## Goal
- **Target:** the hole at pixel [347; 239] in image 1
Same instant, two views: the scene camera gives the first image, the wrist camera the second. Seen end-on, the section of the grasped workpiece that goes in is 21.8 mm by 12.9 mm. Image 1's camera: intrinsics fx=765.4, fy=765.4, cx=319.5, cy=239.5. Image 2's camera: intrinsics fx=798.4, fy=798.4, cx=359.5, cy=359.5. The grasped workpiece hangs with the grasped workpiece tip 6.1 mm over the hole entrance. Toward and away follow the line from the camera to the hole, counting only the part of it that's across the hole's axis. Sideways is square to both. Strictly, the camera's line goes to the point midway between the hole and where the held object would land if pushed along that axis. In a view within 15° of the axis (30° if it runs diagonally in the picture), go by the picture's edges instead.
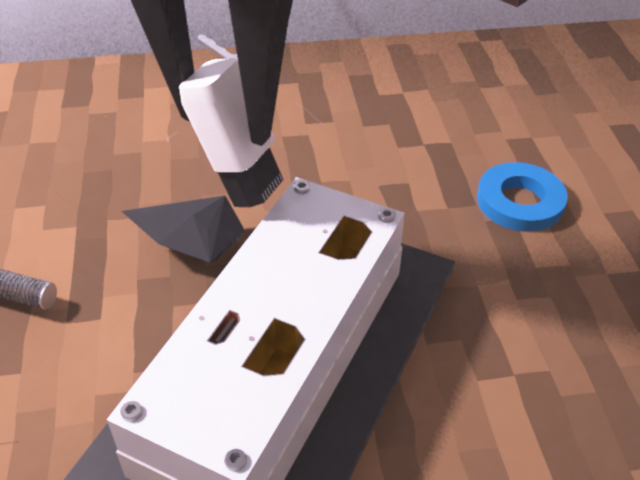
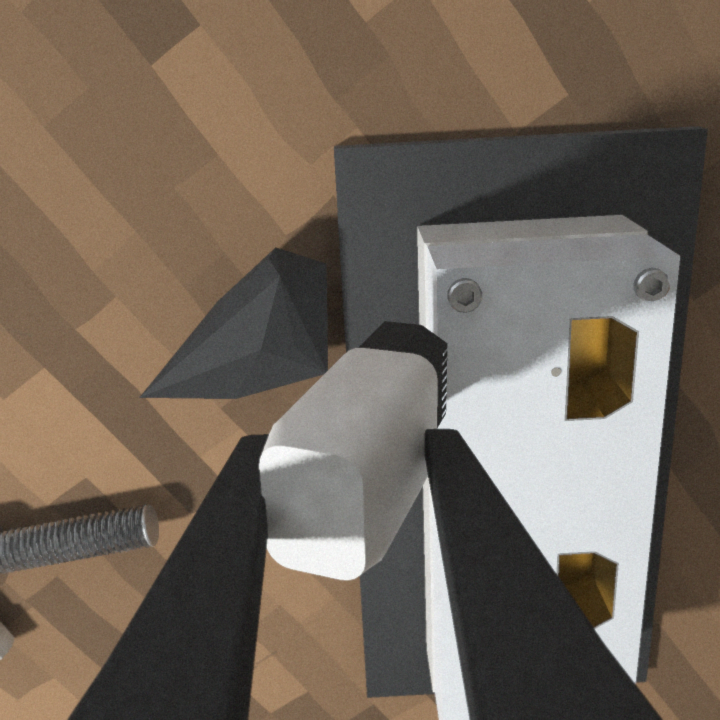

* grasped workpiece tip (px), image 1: (261, 191)
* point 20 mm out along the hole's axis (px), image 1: (349, 200)
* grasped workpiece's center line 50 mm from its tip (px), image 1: (211, 79)
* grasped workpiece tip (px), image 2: (415, 374)
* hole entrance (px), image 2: (601, 369)
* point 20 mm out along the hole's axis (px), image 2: (634, 410)
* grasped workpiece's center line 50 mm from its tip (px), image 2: (319, 504)
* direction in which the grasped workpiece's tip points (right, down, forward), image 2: [0.34, -0.37, 0.86]
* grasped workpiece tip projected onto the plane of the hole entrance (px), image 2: (413, 363)
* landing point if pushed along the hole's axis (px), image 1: (262, 202)
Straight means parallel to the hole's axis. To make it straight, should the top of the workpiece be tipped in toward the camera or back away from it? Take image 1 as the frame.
It should be tipped 11 degrees in toward the camera.
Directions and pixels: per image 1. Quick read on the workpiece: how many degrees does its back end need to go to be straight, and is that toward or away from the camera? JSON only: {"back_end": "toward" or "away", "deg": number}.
{"back_end": "toward", "deg": 11}
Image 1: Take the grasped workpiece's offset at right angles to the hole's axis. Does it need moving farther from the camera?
No.
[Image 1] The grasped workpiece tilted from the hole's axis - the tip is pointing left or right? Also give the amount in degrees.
right, 19°
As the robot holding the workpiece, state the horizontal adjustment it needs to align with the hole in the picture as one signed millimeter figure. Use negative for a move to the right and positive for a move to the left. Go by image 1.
-33.4 mm
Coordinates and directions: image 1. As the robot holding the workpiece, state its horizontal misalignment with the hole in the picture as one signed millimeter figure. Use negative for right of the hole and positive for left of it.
+33.4 mm
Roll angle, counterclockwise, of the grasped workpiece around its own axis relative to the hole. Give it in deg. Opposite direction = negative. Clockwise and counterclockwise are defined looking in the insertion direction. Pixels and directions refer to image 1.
-2
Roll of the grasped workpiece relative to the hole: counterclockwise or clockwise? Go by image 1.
clockwise
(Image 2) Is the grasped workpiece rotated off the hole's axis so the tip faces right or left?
right
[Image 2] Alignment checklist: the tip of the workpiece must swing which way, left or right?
left
